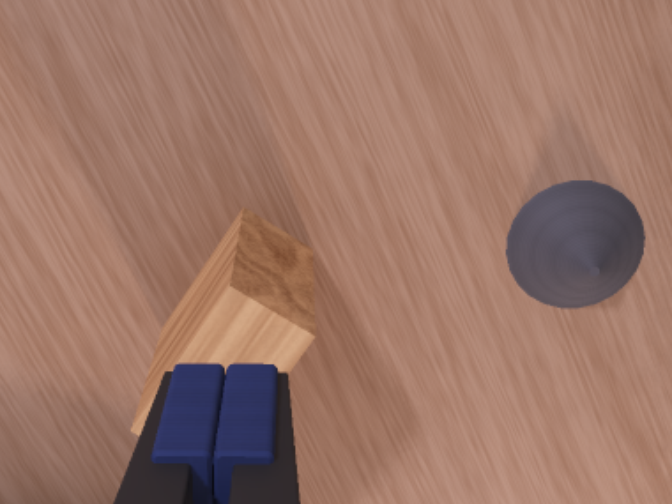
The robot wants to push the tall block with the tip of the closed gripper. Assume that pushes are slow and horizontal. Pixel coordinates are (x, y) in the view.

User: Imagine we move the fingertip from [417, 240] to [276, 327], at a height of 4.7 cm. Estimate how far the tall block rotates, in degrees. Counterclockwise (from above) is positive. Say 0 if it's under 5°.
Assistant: 0
